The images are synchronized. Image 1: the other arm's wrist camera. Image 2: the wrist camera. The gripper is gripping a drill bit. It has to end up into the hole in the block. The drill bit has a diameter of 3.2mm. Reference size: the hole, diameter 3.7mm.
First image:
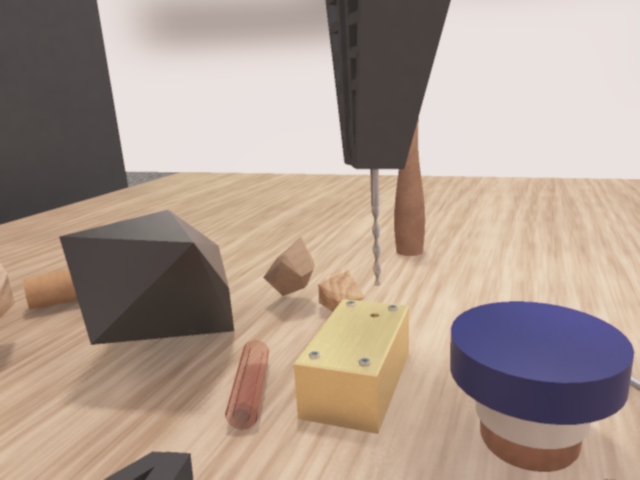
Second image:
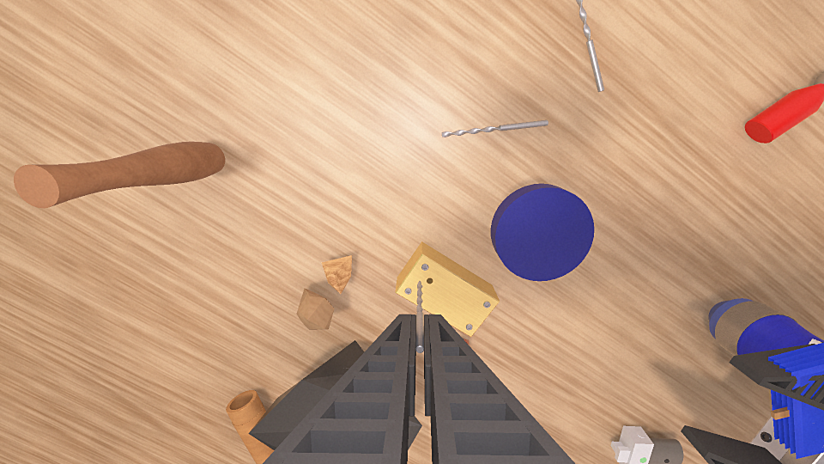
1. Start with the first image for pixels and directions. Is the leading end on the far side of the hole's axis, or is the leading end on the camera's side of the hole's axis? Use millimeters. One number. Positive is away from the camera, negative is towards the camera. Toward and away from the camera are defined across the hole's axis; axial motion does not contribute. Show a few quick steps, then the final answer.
The first image: leading end at (377,285), hole at (374,315)
The second image: leading end at (420,283), hole at (429,280)
Let g be the gap along the axis, d the offset away from the first image's camera, and s the offset to the right in the first image
s ≈ 1.4 mm
In the first image it looks 11.9 mm out along the axis: 0.9 g + 0.43 d = 11.9
In the second image it looks -5.3 mm across the axis (right is positive): -0.92 d + 0.39 s = -5.3
Solving: g = 10.2 mm, d = 6.4 mm
So: +6.4
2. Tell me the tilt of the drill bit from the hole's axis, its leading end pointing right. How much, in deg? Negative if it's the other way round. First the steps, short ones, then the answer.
Leading end at (377,285)
30 mm back along its center line: (375,211)
If it were straight, that would be at (375,212)
The difference has a component of 0.3 px left
At about 2.64 px/mm, that's 0.3 / 2.64 = 0.1 mm
Its back end leans asin(0.1 / 30) = 0° that way
So: 0
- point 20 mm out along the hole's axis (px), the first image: (373,267)
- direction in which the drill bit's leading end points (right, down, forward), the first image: [0.06, 0.96, 0.29]
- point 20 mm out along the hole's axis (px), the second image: (431,297)
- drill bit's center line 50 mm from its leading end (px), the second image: (420,337)
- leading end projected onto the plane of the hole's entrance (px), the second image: (420,275)
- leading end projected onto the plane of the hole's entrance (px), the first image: (377,308)
